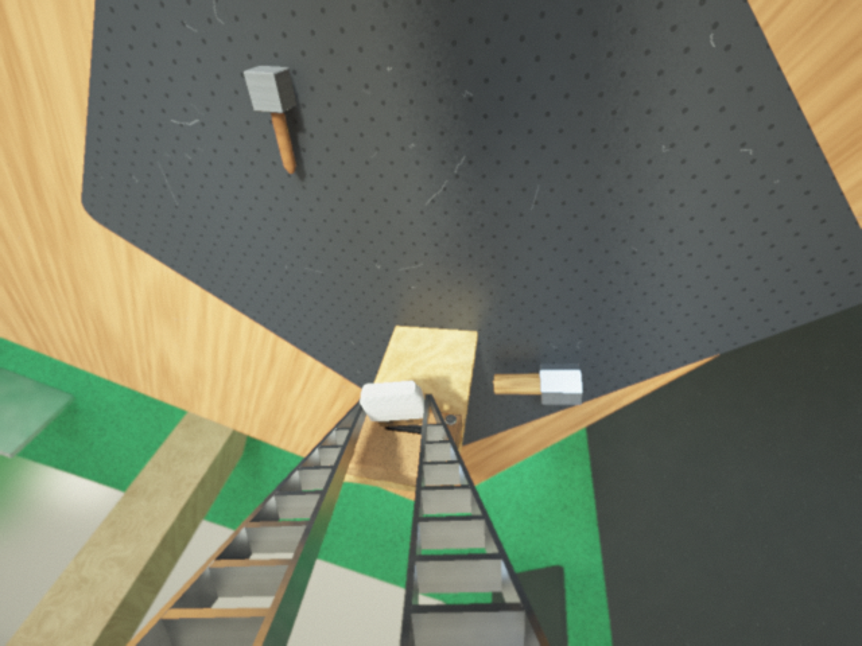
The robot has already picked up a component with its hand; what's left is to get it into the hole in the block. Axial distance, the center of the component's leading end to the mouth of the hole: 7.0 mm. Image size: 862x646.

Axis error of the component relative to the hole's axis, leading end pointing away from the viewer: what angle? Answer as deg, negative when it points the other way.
6

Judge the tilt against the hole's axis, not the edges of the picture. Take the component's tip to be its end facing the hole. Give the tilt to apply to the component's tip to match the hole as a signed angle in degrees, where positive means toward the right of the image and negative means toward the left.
-3°

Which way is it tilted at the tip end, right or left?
right

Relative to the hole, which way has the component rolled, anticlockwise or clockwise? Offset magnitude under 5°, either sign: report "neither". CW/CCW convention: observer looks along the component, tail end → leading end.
anticlockwise

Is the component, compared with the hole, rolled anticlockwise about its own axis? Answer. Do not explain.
yes

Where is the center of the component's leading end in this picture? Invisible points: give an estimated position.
[401, 420]

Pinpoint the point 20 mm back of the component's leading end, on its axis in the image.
[394, 403]

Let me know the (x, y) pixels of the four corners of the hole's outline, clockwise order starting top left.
[386, 420], [429, 426], [427, 435], [383, 429]

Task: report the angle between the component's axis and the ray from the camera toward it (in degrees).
28

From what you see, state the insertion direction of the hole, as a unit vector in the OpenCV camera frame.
[0.09, 0.73, 0.68]

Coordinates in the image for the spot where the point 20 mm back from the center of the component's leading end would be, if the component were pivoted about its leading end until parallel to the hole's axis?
[395, 399]
